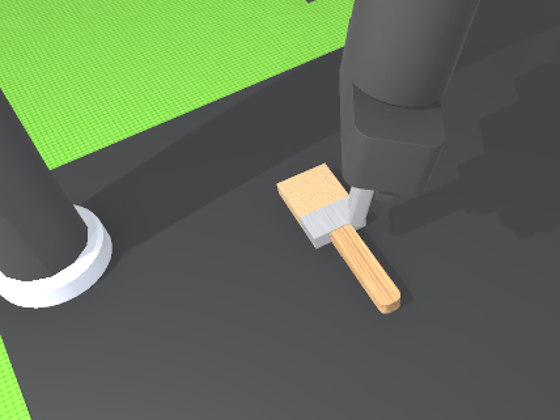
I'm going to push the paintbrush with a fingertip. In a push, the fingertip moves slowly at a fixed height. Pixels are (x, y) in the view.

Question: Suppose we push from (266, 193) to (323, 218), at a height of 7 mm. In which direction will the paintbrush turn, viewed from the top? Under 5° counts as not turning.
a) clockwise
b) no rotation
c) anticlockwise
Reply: a
